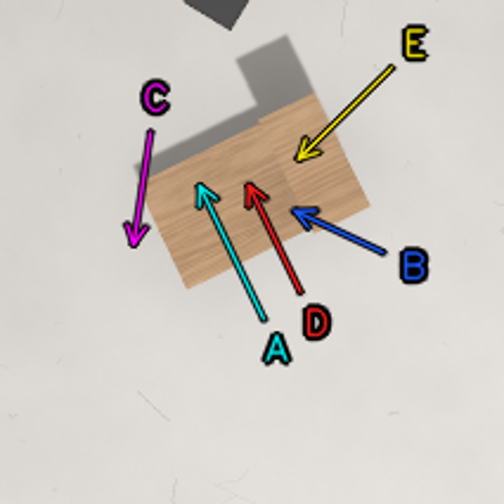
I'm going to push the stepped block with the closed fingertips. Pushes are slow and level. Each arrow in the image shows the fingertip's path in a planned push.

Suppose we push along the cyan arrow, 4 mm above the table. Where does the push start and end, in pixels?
From (263, 319) to (199, 185)

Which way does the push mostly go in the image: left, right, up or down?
up

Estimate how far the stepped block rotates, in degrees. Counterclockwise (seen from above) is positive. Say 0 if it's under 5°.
-49
